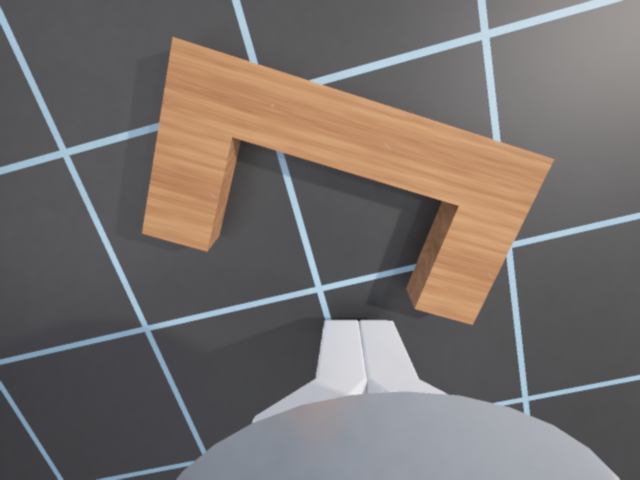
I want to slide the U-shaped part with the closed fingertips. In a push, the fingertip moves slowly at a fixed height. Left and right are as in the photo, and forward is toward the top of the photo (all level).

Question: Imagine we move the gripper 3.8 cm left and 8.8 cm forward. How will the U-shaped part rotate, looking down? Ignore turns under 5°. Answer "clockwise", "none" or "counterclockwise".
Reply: clockwise
